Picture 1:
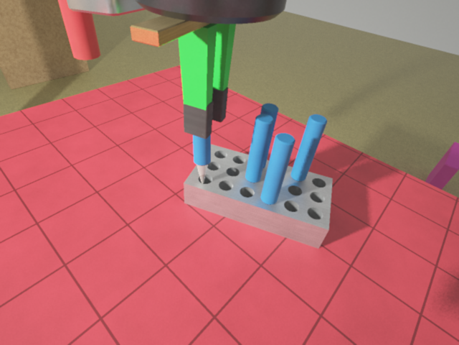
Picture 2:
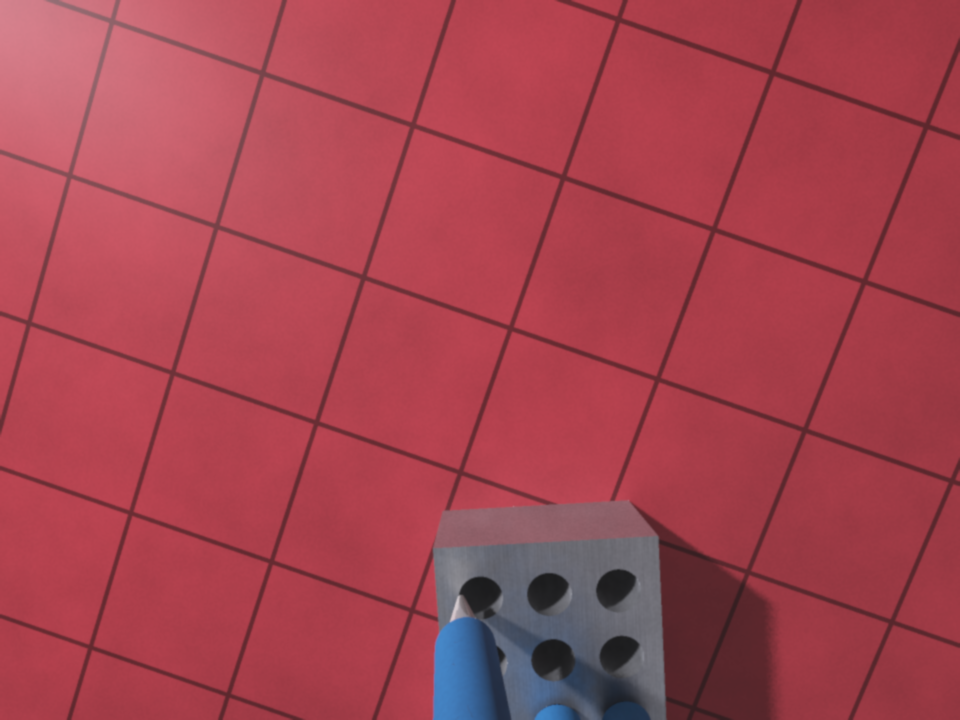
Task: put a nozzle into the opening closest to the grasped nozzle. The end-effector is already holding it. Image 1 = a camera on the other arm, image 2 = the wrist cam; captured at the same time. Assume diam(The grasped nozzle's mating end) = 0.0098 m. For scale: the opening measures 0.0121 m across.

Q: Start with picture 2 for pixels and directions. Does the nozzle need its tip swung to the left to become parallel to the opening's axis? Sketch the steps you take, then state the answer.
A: Tip at [461, 598]
30 mm back along its center line: [467, 673]
If it were straight, that would be at [451, 688]
The difference has a component of 15.3 px to the right
At about 4.95 px/mm, that's 15.3 / 4.95 = 3.1 mm
Its back end leans asin(3.1 / 30) = 6° that way, so its tip points to the left
Answer: no

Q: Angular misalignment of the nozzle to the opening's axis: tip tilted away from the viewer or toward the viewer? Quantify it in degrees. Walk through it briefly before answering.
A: Tip at [461, 598]
30 mm back along its center line: [467, 673]
If it were straight, that would be at [451, 688]
The difference has a component of 14.8 px toward the viewer
At about 4.72 px/mm, that's 14.8 / 4.72 = 3.1 mm
Its back end leans asin(3.1 / 30) = 6° that way, so its tip points away from the viewer
Answer: away, 6°

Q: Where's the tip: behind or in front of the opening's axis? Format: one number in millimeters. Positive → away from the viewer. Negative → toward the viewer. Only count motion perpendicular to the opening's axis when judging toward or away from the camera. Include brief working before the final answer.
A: Picture 2: tip at [461, 598], opening at [480, 598]
Picture 1: tip at [202, 182], opening at [205, 179]
Let g be the gap along the axis, d the offset away from picture 2's camera, and s the offset to the right in picture 2
s ≈ -5.3 mm
In picture 2 it looks 0.4 mm out along the axis: 0.53 g + 0.85 d + 0.03 s = 0.4
In picture 1 it looks -3.2 mm out along the axis: 0.72 g - 0.34 d + 0.61 s = -3.2
Solving: g = 0.3 mm, d = 0.5 mm
Answer: 0.5

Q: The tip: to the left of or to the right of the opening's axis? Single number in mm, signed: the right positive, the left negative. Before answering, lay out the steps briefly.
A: Tip at [461, 598], opening at [480, 598]
Gap along the axis ≈ 0.3 mm
Pushed straight in, it lands at [461, 598]
Its miss has a component of 19.6 px to the left
Scale that way ≈ 3.69 px/mm
Offset = 19.6 / 3.69 = 5.3 mm
Answer: -5.3

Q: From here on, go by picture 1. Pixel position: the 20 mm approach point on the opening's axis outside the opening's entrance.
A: [206, 161]

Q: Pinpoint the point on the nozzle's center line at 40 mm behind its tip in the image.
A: [201, 140]

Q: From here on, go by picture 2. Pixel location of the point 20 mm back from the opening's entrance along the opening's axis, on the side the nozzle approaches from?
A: [479, 651]

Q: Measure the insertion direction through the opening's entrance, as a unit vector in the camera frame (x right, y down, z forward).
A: [0.02, -0.06, 1.00]

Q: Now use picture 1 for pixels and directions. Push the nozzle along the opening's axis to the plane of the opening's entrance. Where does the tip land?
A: [202, 183]

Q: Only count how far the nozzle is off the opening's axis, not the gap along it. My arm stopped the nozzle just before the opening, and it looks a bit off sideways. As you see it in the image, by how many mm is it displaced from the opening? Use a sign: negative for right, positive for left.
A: +2.2 mm

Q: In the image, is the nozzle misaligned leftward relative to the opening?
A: Yes
